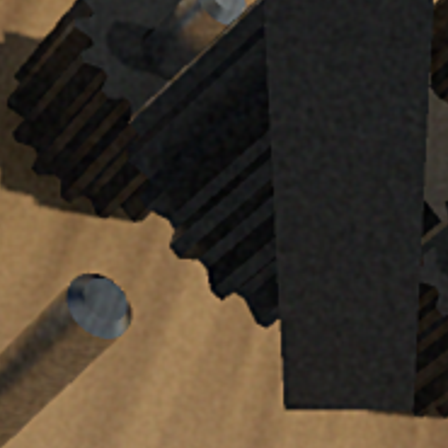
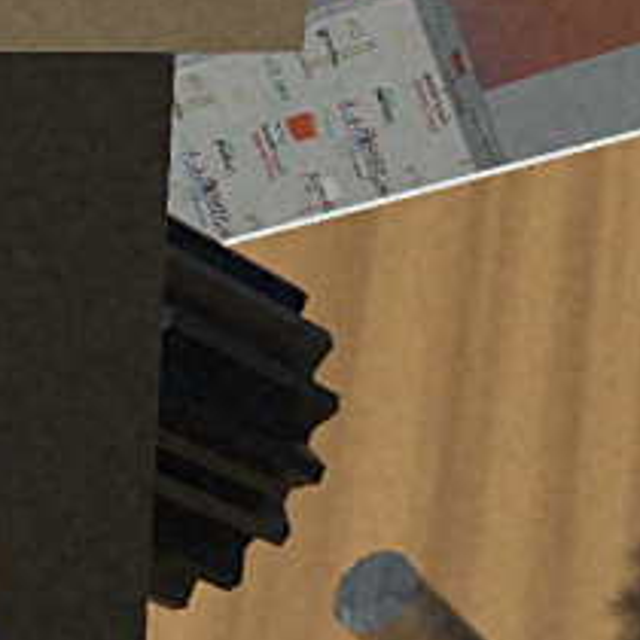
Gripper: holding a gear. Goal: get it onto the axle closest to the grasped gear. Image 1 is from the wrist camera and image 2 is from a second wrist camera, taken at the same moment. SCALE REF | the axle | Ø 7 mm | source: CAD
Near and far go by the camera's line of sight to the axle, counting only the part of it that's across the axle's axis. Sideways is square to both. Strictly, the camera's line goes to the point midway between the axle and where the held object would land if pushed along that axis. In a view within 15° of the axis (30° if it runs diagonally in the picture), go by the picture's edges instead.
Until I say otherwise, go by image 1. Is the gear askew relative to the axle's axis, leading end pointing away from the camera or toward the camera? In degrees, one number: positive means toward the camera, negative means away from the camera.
13.8
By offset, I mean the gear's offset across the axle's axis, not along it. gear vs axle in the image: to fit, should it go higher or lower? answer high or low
high
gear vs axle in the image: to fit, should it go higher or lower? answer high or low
high
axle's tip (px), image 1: (105, 299)
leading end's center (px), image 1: (240, 213)
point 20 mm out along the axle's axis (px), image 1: (217, 190)
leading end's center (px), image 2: (194, 434)
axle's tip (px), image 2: (366, 583)
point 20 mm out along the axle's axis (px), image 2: (225, 444)
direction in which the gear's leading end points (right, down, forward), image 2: [0.69, 0.33, 0.64]
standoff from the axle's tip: 20.3 mm
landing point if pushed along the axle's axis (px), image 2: (338, 575)
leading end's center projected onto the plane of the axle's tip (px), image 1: (125, 322)
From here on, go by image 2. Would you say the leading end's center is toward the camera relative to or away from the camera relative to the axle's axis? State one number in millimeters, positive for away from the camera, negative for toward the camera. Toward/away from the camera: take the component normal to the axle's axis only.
2.6
